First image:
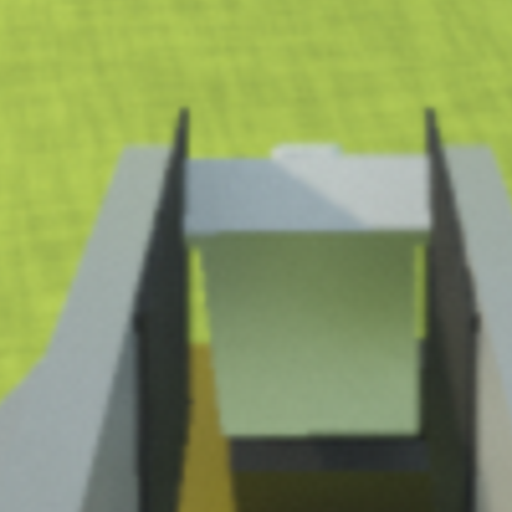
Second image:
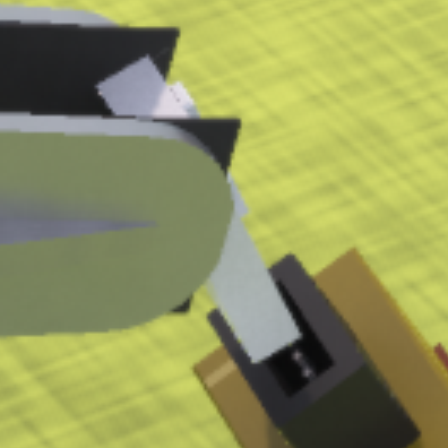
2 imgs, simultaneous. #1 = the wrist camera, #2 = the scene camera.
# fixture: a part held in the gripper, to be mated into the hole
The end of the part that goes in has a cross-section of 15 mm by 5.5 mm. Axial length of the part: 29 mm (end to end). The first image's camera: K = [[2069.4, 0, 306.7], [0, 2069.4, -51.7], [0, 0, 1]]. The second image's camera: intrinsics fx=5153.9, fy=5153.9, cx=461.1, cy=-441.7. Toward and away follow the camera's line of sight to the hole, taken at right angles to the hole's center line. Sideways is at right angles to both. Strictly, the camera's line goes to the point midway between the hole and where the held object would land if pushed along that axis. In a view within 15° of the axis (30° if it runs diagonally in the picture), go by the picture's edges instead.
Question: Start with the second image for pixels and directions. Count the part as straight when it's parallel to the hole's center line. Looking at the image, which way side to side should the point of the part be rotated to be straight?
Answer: Right
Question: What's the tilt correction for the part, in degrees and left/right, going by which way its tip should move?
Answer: 9° right
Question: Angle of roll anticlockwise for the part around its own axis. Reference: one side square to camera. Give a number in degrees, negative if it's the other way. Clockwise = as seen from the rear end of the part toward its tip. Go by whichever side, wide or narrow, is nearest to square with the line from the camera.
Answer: +4
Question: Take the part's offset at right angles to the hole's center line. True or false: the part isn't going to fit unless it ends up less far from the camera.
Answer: True
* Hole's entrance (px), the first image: (357, 403)
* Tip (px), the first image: (319, 404)
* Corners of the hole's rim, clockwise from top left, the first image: (261, 369), (452, 368), (455, 439), (260, 439)
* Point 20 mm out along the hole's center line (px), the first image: (361, 302)
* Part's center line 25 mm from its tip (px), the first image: (308, 223)
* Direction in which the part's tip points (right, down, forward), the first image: [0.03, 0.66, 0.75]
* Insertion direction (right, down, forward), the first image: [0.01, 0.55, 0.84]
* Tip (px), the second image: (252, 312)
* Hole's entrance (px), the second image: (284, 338)
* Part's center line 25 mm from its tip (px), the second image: (162, 138)
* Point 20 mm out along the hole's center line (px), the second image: (190, 219)
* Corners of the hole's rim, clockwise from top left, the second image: (234, 314), (280, 279), (335, 363), (288, 399)
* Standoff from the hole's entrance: 3 mm
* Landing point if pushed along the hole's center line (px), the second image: (265, 328)
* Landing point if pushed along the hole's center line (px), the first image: (319, 416)
